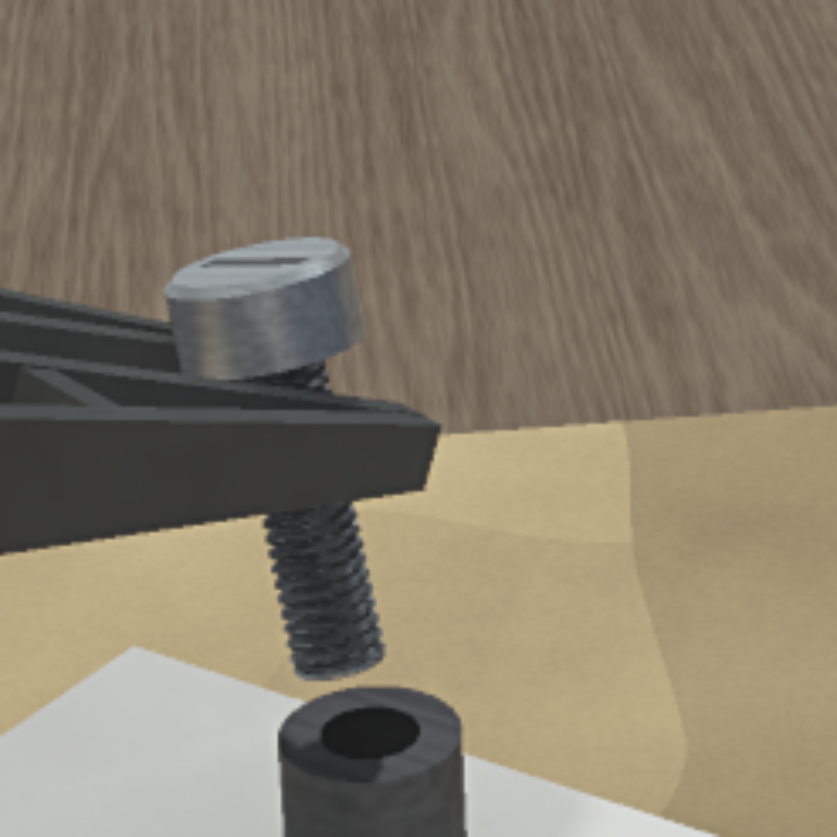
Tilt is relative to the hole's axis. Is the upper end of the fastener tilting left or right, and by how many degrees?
Left, 8 degrees

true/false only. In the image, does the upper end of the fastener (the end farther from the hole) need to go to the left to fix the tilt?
false

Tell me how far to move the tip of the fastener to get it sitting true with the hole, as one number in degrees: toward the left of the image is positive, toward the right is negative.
8°

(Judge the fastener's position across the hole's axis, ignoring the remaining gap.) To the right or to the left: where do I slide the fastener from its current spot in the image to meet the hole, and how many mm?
To the right, 2 mm

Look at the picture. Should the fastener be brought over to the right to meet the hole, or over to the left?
right

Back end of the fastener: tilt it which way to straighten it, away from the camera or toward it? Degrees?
Toward the camera, 12°

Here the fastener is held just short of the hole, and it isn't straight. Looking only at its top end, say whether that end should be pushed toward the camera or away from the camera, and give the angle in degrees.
Toward the camera, 12°

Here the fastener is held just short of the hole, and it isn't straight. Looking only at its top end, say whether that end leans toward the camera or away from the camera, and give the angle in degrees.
Away from the camera, 12°
